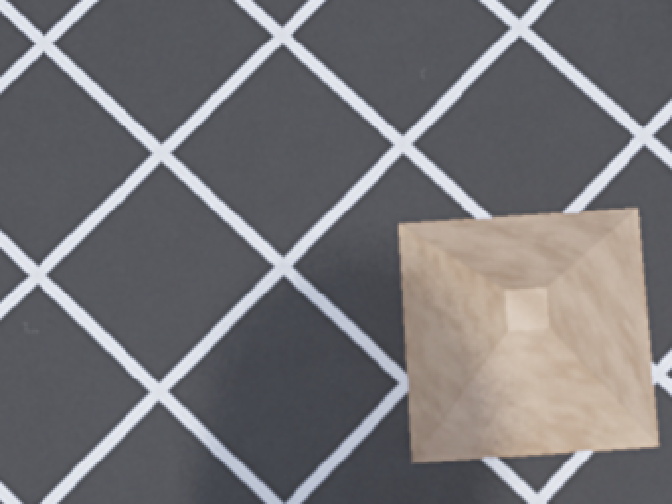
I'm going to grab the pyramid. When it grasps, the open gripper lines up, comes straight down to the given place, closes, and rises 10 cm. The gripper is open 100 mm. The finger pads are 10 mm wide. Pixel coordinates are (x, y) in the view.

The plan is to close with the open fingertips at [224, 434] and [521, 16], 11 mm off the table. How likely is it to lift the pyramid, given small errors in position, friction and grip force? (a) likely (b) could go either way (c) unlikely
c
